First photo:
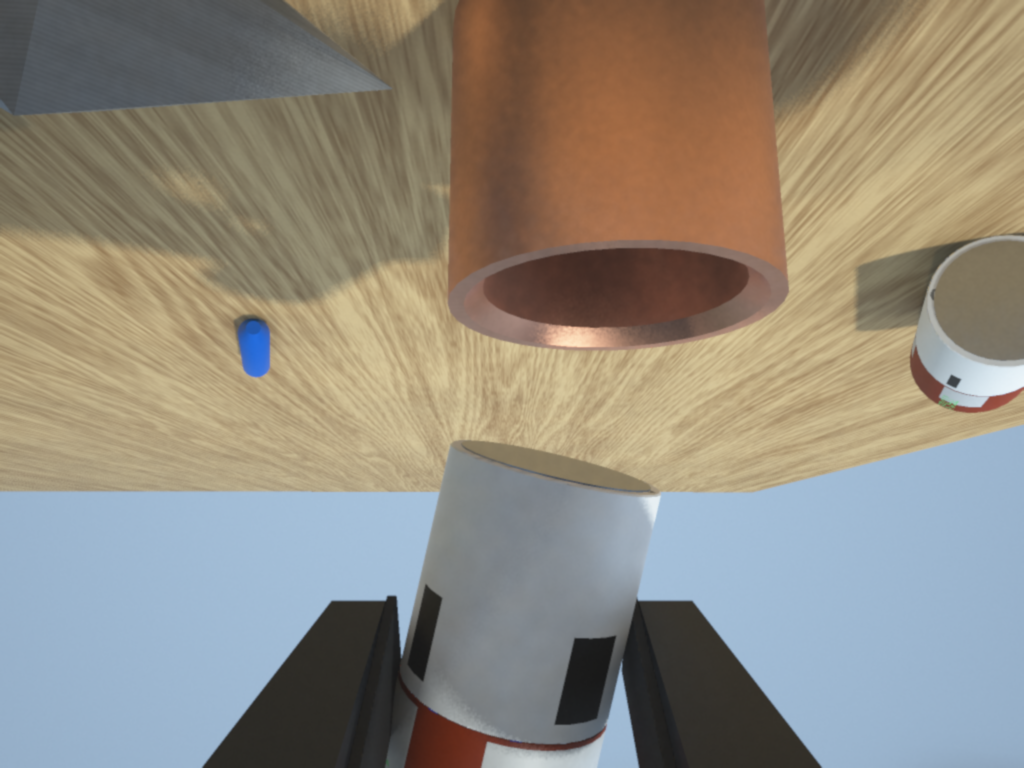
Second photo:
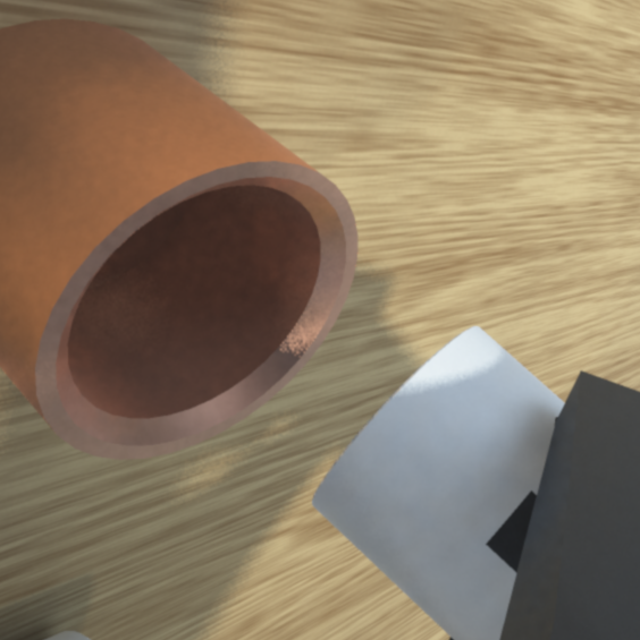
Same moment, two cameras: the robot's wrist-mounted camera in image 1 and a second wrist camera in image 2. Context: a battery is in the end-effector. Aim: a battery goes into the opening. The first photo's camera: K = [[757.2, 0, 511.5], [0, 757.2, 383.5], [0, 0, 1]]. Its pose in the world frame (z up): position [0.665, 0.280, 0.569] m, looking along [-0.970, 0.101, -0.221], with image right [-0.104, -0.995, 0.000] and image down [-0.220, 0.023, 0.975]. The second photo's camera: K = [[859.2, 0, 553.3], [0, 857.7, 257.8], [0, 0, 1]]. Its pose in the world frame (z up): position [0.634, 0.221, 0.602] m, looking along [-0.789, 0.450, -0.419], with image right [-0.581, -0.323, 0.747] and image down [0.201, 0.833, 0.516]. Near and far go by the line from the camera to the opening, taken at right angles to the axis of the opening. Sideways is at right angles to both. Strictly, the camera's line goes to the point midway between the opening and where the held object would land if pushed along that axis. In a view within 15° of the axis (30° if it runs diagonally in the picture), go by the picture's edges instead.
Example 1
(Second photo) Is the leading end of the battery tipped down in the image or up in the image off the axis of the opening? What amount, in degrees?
up, 1°
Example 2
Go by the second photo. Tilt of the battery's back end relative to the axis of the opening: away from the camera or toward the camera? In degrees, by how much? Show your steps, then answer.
If it were straight, the battery would be seen about 63° from end-on
It's seen about 82° from end-on
Its back end leans 82 - 63 = 19° away from the camera, so its leading end points toward the camera
=> away, 19°
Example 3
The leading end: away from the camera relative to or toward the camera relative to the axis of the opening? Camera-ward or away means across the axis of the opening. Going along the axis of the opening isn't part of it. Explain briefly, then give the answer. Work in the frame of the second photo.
The second photo: leading end at (397,412), opening at (219,316)
The first photo: leading end at (555,463), opening at (613,307)
Let g be the gap along the axis, d the offset away from the second photo's camera, and s the offset downward in the second photo
s ≈ -4.9 mm
In the second photo it looks 20.7 mm out along the axis: 0.78 g + 0.63 d + 0.02 s = 20.7
In the first photo it looks -7.5 mm across the axis (right is positive): -0.76 d - 0.65 s = -7.5
Solving: g = 15.3 mm, d = 14.1 mm
=> away
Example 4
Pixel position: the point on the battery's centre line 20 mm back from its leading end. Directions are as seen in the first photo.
(519,623)
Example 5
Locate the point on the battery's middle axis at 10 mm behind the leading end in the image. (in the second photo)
(464,473)
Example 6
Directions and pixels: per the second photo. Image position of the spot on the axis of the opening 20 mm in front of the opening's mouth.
(346,433)
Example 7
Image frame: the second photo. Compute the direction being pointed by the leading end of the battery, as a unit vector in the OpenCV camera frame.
[-0.75, -0.65, 0.12]
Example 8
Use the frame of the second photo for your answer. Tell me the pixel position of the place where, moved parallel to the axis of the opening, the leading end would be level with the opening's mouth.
(310,335)
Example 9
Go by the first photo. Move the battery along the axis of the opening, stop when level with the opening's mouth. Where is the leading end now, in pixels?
(554,342)
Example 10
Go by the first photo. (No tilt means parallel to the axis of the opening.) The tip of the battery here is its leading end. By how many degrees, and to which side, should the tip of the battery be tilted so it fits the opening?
14° to the left
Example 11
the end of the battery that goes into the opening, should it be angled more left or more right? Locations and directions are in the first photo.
left
